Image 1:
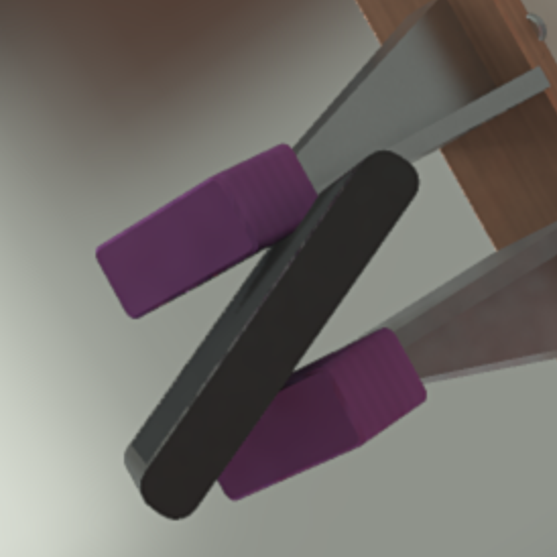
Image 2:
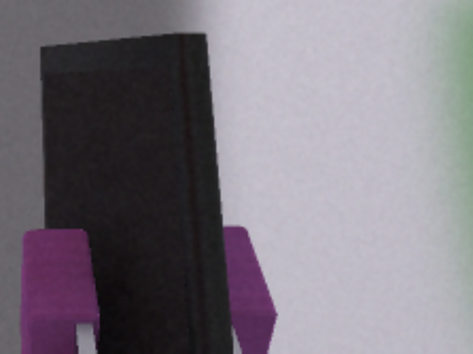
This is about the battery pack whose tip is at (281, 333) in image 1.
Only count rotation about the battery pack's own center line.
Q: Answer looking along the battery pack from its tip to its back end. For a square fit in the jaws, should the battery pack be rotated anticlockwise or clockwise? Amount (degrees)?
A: 26 degrees clockwise

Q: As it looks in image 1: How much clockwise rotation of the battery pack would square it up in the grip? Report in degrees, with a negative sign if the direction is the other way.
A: 26

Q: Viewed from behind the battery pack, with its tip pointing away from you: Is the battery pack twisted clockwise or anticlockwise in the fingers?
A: clockwise

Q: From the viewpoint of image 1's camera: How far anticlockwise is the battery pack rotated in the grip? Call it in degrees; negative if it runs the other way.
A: 26
